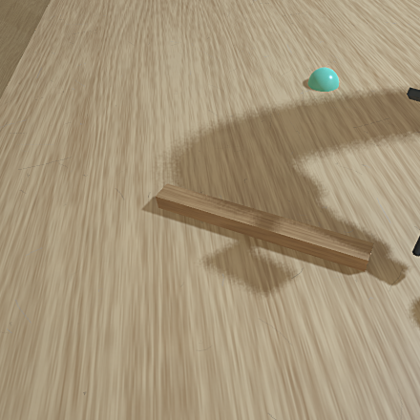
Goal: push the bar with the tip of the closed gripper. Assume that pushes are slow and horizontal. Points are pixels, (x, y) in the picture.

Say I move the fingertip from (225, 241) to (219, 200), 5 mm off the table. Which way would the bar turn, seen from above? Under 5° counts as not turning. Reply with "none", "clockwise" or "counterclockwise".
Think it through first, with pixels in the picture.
In the picture, it goes mostly up.
The center of mass is at (258, 224).
The push's line passes left of the center of mass.
Pushing up, left of the center of mass, turns it clockwise.
Answer: clockwise
